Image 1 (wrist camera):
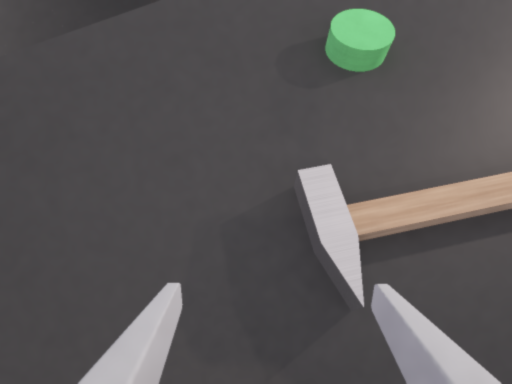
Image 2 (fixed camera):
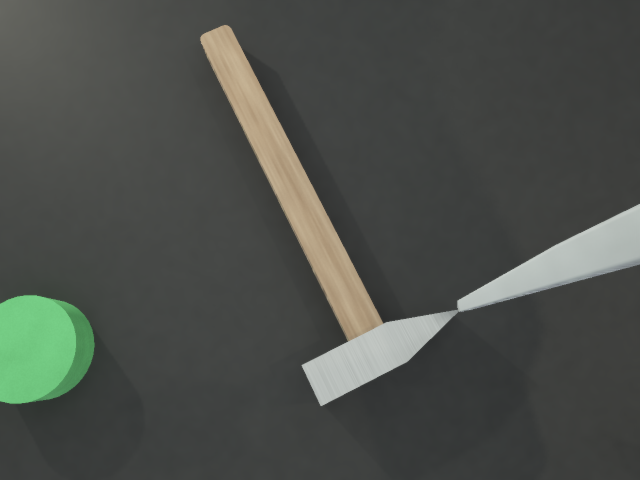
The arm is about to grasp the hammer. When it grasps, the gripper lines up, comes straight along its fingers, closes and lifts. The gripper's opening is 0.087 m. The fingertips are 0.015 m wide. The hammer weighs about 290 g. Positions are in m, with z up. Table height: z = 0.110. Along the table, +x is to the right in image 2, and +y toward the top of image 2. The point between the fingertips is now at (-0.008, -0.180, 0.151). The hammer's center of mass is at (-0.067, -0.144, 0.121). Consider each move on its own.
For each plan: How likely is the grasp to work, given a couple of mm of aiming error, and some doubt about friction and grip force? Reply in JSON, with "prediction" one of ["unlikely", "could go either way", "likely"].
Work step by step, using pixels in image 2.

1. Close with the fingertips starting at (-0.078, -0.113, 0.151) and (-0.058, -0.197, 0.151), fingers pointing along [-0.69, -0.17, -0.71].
Open fingertips: (337, 259) and (385, 445)
Their height above the table: 0.041 m
Way in: clear.
Between the pads: nothing. They close 0.020 m to the side of it.
Answer: {"prediction": "unlikely"}

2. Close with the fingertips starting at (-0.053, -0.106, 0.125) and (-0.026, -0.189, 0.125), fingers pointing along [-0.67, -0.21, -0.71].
Open fingertips: (384, 256) and (441, 419)
Their height above the table: 0.015 m
Way in: clear.
The fingers overlap it by 0.016 m from their tips.
Width at the pads: 0.018 m
Once gripped, the pads press on it about 15° from head-on.
Weight: about 290 g
Center of mass: (358, 328)
The pads can hold that.
Answer: {"prediction": "likely"}
